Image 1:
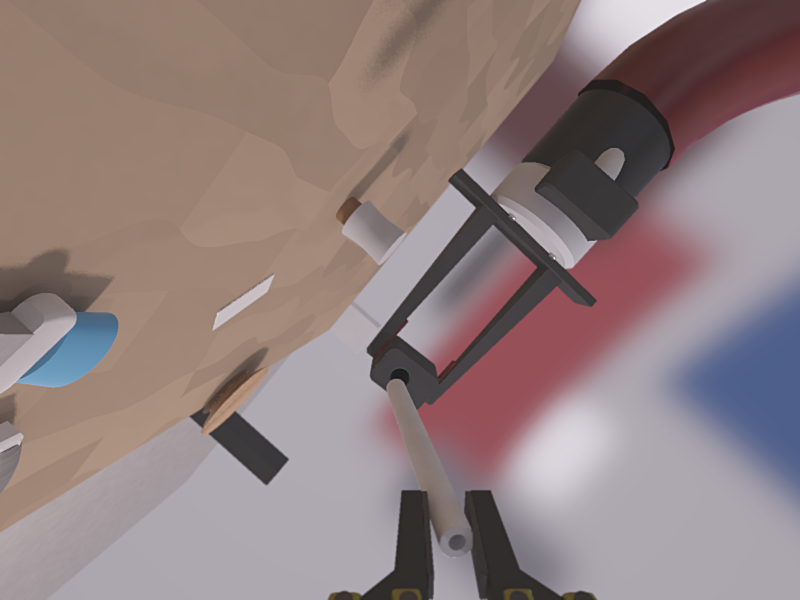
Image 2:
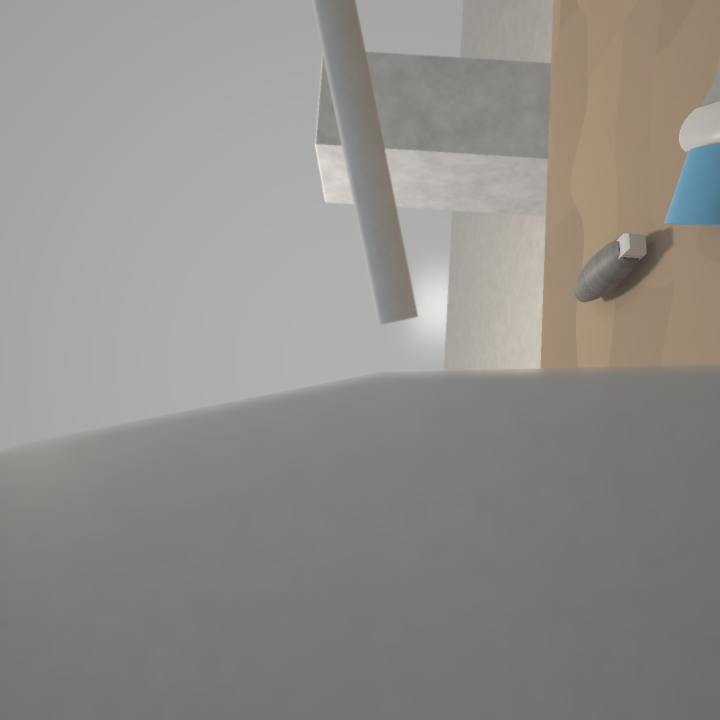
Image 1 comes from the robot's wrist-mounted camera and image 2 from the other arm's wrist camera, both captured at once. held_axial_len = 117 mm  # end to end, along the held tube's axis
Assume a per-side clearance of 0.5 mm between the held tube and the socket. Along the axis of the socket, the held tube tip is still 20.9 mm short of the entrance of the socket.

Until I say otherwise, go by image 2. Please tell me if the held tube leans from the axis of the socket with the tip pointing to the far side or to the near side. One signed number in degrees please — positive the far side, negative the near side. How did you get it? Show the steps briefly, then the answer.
If it were straight, the held tube would be seen about 98° from end-on
It's seen about 90° from end-on
Its back end leans 98 - 90 = 8° to the near side, so its tip points to the far side
Answer: 8
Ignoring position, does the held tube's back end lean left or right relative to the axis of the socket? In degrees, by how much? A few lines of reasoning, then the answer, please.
Tip at (398,320)
50 mm back along its center line: (359,126)
If it were straight, that would be at (375,136)
The difference has a component of 15.1 px left
At about 3.86 px/mm, that's 15.1 / 3.86 = 3.9 mm
Its back end leans asin(3.9 / 50) = 4° that way, so its tip points right
Answer: 4 degrees left
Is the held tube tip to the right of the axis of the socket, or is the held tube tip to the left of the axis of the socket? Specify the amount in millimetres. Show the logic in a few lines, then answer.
Tip at (398,320), socket at (394,402)
Gap along the axis ≈ 20.9 mm
Pushed straight in, it lands at (408,401)
Its miss has a component of 14.1 px right
Scale that way ≈ 3.89 px/mm
Offset = 14.1 / 3.89 = 3.6 mm
Answer: 3.6 mm right
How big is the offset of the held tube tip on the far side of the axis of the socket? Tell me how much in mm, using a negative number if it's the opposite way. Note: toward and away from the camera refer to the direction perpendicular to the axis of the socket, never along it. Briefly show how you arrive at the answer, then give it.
Image 2: tip at (398,320), socket at (394,402)
Image 1: tip at (395,388), socket at (399,377)
Let g be the gap along the axis, d the offset away from image 2's camera, and s the offset to the right in image 2
s ≈ 3.6 mm
In image 2 it looks 20.9 mm out along the axis: 1.0 g + 0.02 d = 20.9
In image 1 it looks -2.2 mm across the axis (right is positive): -0.7 d - 0.71 s = -2.2
Solving: g = 20.9 mm, d = -0.5 mm
Answer: -0.5
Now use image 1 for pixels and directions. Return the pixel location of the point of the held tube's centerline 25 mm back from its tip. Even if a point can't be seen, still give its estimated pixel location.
(403,407)
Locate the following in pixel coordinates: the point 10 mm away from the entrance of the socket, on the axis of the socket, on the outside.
(399,384)
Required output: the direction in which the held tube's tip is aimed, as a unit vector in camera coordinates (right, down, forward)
[-0.16, -0.19, 0.97]
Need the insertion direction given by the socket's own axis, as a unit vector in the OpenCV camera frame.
[0.00, -0.24, 0.97]
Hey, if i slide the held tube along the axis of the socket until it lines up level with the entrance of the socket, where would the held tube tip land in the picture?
(396,373)
